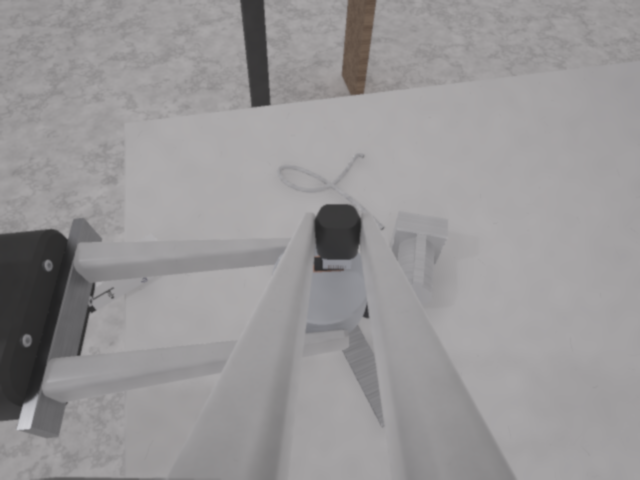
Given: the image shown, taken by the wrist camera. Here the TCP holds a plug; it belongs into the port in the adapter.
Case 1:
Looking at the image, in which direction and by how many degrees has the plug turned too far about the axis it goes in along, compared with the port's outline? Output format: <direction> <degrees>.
clockwise 6
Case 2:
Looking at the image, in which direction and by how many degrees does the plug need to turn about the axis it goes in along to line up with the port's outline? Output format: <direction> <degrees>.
counterclockwise 6
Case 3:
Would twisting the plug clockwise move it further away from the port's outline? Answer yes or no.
Yes
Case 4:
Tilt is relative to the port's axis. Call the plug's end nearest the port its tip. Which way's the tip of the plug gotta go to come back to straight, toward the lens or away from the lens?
Toward
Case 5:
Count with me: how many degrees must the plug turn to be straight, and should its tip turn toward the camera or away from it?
8 degrees, toward the camera.
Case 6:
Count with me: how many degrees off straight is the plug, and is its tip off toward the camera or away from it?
8 degrees, away from the camera.
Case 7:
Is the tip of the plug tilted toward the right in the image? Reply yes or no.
yes
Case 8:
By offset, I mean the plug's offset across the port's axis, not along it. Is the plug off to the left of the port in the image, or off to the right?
It's off to the right.
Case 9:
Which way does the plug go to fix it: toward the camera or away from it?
Toward the camera, 0.8 mm.
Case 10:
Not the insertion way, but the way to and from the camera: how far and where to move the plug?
0.8 mm closer to the camera
